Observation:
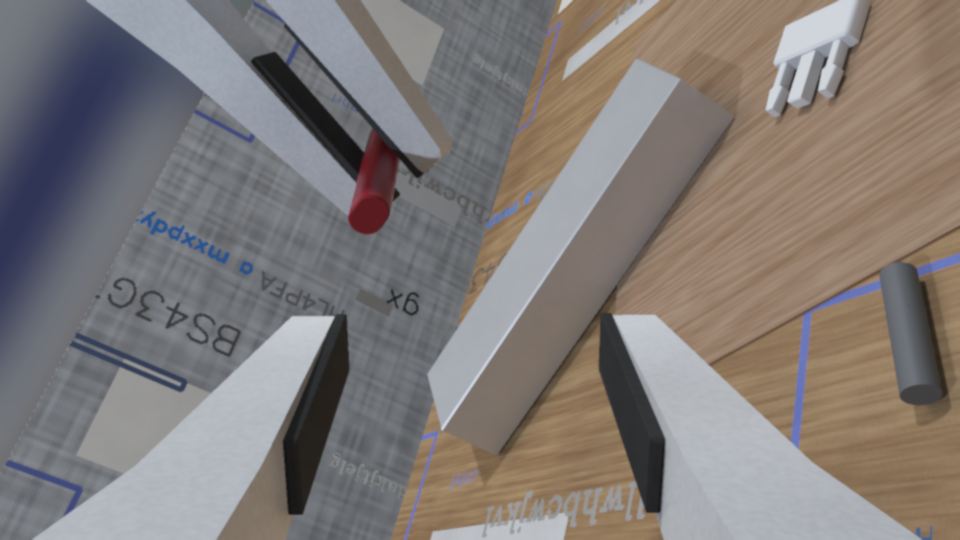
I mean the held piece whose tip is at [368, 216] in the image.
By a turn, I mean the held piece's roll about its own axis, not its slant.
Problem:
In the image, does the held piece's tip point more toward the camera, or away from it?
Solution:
Toward

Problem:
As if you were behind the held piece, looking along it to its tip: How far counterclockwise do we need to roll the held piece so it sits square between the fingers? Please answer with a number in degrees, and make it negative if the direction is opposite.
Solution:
12

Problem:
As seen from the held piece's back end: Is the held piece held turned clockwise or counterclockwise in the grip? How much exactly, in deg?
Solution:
Clockwise, 12°
